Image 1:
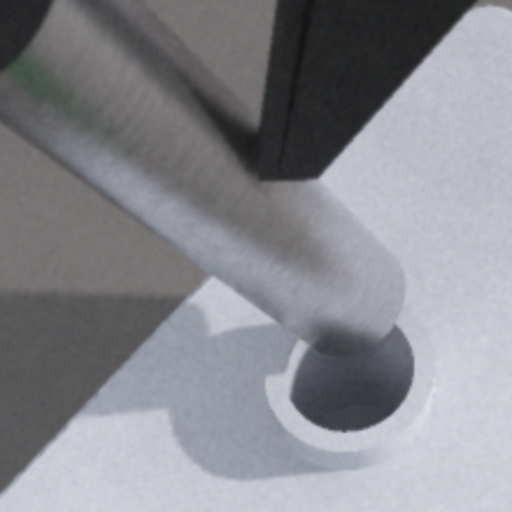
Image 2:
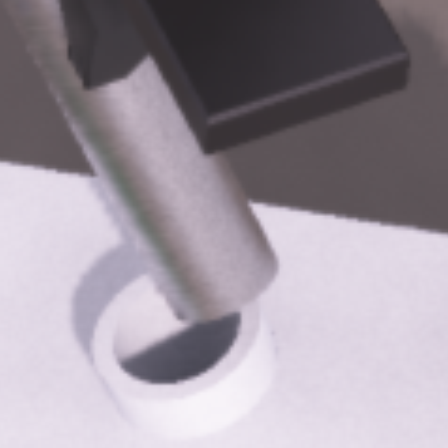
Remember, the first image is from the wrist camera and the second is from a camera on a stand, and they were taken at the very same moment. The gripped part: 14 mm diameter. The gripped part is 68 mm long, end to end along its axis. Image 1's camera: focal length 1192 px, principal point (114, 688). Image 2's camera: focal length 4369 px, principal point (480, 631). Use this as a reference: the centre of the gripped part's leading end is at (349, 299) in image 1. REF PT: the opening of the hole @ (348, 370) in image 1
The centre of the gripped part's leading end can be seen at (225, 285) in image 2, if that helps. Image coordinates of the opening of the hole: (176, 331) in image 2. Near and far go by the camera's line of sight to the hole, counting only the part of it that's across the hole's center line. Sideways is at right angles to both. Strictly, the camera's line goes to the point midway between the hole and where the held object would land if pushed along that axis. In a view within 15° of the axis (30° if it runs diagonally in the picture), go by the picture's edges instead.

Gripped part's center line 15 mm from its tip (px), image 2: (170, 182)
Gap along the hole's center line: 3.6 mm
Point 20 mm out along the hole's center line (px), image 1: (342, 299)
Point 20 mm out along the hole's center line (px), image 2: (125, 223)
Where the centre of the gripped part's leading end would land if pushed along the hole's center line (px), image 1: (350, 312)
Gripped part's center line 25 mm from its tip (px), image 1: (254, 218)
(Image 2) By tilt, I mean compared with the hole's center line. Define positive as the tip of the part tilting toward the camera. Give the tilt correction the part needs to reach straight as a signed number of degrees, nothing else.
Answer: -21
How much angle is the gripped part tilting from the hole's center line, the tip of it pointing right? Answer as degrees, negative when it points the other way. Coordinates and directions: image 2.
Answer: 3
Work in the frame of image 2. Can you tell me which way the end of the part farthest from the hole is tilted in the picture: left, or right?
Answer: Left
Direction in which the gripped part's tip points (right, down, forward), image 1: [0.56, 0.06, 0.83]
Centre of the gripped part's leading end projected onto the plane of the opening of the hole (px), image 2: (234, 305)
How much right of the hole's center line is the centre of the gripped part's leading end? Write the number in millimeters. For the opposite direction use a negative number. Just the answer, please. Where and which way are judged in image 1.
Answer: 0.8
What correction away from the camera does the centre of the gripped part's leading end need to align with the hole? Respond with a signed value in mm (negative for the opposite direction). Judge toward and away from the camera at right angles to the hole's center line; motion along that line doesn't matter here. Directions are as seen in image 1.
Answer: -7.4
